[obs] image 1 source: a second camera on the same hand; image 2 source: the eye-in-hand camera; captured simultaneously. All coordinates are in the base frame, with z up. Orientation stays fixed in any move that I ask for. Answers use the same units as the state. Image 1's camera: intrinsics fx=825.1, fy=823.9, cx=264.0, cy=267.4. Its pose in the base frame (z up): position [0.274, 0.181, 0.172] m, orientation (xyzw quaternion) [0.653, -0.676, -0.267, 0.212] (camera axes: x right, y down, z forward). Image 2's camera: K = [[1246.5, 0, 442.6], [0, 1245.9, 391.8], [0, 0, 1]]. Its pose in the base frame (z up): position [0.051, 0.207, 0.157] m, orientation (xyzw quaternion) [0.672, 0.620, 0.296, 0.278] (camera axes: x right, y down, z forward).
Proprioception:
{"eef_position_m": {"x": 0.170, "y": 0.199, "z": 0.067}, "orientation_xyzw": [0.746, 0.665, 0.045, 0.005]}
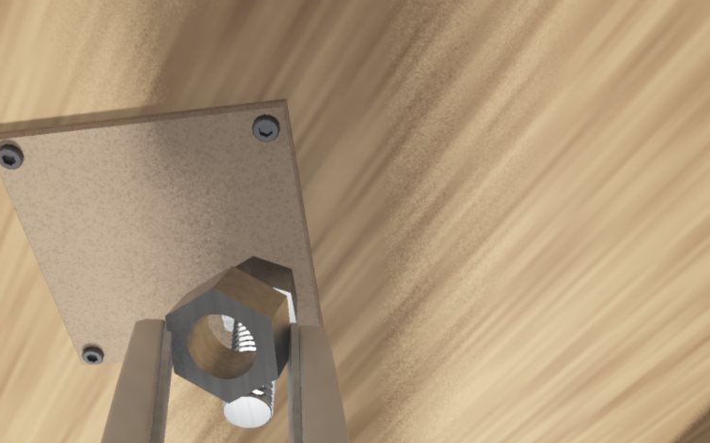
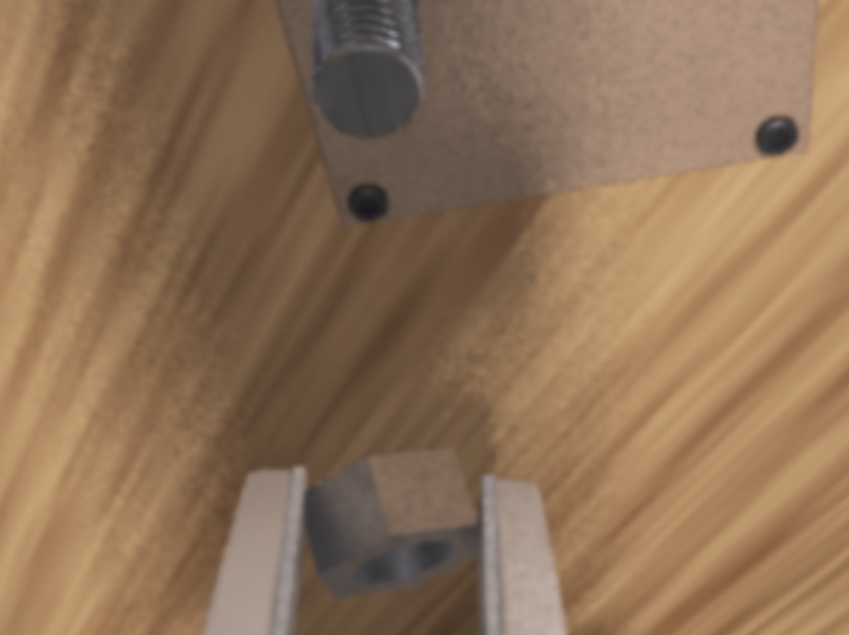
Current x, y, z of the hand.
{"x": 0.170, "y": 0.199, "z": 0.067}
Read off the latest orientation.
[0.746, 0.665, 0.045, 0.005]
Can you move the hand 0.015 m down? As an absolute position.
{"x": 0.170, "y": 0.199, "z": 0.052}
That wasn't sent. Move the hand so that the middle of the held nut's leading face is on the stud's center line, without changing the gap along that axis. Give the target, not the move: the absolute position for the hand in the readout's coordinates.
{"x": 0.126, "y": 0.202, "z": 0.067}
